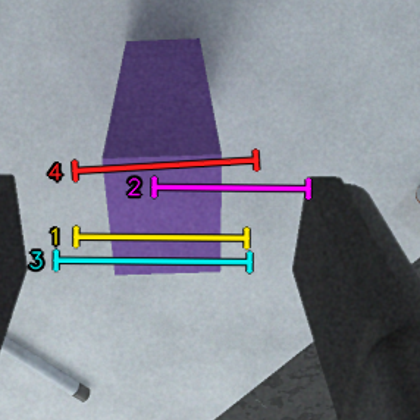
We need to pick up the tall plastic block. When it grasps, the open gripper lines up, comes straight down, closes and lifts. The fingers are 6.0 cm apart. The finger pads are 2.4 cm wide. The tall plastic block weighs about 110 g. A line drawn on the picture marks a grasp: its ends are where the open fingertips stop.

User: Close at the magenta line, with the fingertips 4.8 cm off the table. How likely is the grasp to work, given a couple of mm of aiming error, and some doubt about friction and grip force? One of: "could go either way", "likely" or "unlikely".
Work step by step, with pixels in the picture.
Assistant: Open fingertips: [154, 187] and [308, 188]
Way in: a finger hits the tall plastic block at [148, 243].
Answer: unlikely
